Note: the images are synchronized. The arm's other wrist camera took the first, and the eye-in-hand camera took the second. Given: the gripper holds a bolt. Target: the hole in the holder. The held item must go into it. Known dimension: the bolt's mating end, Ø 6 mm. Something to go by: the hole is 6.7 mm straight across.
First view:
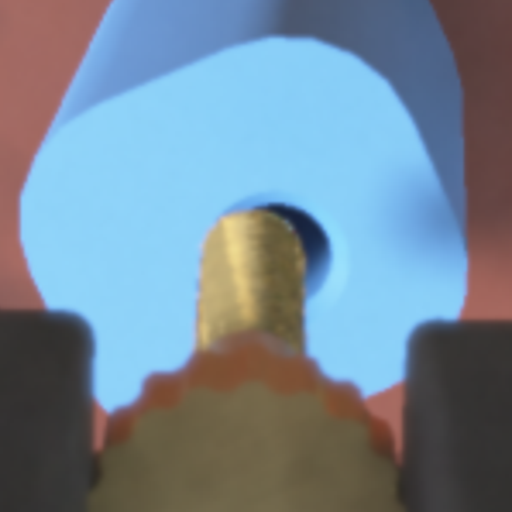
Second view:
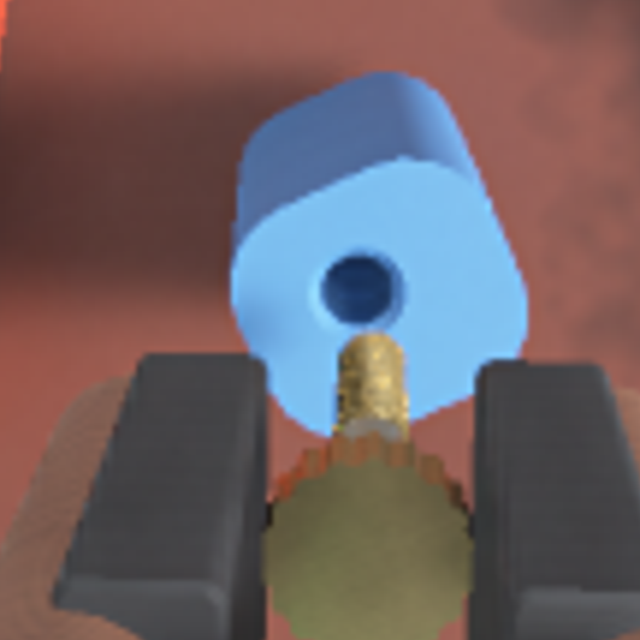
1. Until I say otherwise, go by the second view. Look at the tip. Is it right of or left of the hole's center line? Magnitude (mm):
0.5 mm right
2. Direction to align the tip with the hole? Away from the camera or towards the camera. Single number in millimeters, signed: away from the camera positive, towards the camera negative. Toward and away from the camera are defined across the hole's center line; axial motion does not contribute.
-3.3
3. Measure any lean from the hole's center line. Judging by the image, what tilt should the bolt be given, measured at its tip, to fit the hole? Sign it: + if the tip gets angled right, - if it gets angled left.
-3.0°
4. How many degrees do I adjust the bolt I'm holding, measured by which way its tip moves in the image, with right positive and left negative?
-3.0°
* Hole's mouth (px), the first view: [276, 261]
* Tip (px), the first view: [252, 257]
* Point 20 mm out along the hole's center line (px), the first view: [256, 374]
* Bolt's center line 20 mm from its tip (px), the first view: [249, 378]
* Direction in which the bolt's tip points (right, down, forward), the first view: [0.02, -0.28, 0.96]
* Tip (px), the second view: [372, 362]
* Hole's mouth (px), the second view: [357, 293]
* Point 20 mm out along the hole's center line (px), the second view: [367, 367]
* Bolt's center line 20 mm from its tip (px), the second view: [370, 448]
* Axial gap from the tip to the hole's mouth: 9.5 mm
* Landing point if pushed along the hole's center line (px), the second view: [367, 328]
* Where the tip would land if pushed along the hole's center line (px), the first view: [261, 209]
